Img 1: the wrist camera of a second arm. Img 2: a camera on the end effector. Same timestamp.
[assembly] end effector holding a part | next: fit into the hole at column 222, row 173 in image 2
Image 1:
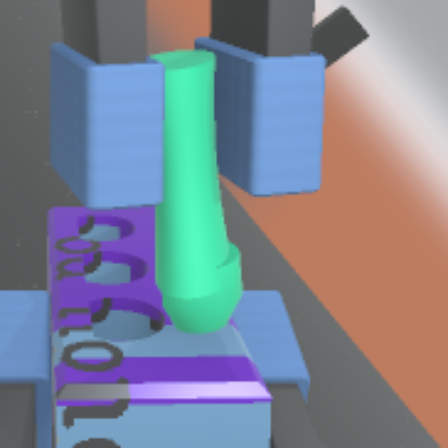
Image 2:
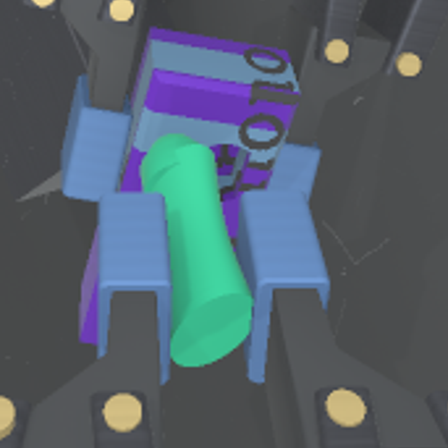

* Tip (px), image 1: (198, 319)
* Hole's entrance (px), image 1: (118, 318)
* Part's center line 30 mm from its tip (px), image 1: (180, 118)
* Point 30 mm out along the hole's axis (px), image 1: (120, 125)
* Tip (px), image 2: (172, 151)
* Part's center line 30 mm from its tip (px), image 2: (202, 284)
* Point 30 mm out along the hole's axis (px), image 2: (243, 300)
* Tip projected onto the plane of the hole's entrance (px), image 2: (171, 143)
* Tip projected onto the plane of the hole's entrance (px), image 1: (198, 333)

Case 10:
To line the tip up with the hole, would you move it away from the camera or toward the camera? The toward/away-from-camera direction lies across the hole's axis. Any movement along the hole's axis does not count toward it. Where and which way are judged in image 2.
Away

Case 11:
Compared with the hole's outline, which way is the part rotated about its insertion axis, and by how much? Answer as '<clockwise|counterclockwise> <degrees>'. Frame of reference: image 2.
clockwise 19

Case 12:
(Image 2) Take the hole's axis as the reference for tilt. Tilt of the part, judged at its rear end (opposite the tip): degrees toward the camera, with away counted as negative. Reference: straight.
-3°

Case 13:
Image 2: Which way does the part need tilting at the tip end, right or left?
Right

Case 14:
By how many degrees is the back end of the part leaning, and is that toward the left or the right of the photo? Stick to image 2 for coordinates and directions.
5°, toward the right.
